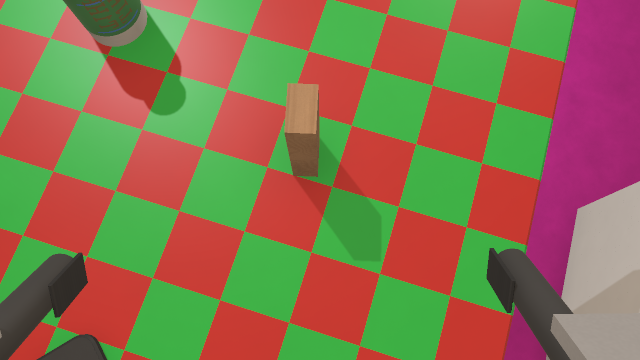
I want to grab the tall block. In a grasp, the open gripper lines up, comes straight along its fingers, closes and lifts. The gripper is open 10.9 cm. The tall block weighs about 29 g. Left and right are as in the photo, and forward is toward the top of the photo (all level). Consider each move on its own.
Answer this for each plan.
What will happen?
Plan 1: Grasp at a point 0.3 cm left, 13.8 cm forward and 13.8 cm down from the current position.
The fingers miss it, and close on air.
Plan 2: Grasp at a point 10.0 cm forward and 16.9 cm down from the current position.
It's held firmly, and lifts cleanly.
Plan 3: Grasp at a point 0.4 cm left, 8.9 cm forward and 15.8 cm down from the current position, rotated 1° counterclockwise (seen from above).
It's held firmly, and lifts cleanly.
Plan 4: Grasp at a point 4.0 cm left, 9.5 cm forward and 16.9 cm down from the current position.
It slips out as the fingers close.
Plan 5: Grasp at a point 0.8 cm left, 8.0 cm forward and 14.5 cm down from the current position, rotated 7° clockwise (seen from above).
The fingers miss it, and close on air.
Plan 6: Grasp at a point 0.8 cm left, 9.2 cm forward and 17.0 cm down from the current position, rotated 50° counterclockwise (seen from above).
It slips out as the fingers close.
